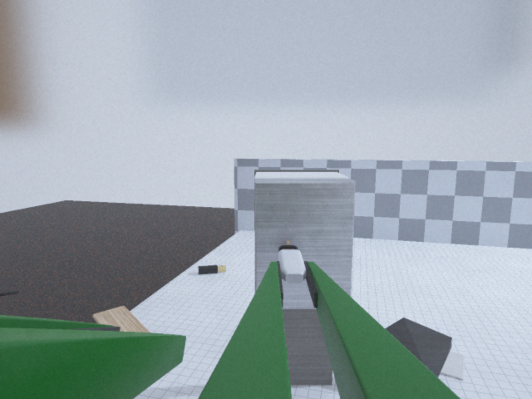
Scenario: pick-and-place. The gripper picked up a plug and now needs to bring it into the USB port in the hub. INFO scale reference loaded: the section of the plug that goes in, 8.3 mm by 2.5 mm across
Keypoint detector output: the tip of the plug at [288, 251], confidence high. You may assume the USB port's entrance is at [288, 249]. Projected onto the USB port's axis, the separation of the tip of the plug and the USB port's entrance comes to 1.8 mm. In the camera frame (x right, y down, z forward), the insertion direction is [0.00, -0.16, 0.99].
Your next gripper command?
It's lined up and straight, so guide it straight in.
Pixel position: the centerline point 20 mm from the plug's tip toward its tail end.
[291, 263]
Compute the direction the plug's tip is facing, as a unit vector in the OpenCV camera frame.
[0.00, -0.16, 0.99]
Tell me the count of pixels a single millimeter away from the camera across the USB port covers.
1.8
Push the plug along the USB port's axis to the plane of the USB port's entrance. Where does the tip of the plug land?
[288, 250]
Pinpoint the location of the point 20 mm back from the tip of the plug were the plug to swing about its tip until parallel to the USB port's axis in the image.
[291, 263]
